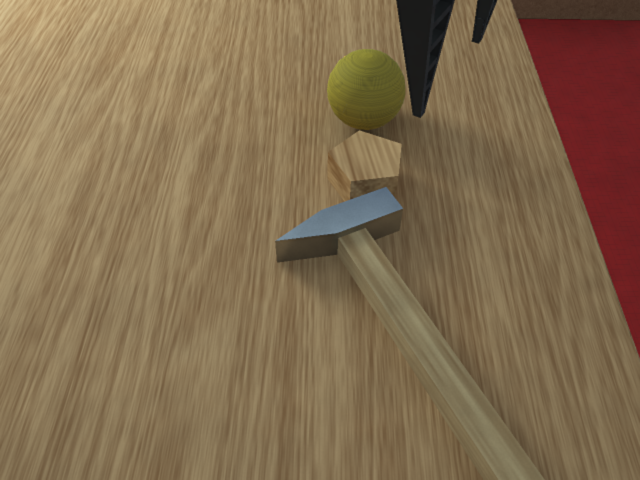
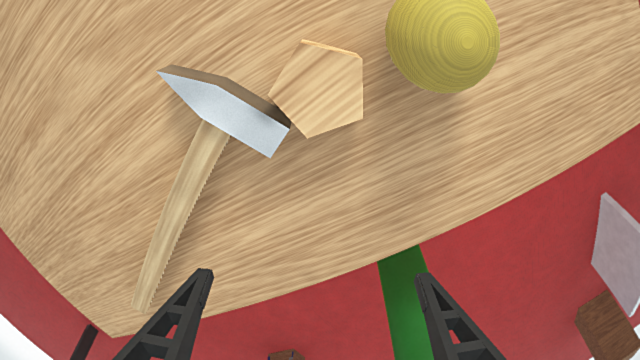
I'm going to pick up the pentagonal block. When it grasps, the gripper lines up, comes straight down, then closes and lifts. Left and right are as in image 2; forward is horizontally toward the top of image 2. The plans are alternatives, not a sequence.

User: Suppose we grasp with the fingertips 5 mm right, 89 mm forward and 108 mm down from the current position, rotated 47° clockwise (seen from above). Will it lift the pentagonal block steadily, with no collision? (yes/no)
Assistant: no

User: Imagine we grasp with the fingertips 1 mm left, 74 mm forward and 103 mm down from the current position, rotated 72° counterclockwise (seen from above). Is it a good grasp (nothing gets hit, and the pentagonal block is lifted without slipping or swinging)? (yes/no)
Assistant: no

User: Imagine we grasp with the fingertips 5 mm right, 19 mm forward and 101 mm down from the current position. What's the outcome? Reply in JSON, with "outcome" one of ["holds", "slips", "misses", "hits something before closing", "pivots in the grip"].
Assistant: {"outcome": "hits something before closing"}

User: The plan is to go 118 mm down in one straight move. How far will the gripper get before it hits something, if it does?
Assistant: About 114 mm
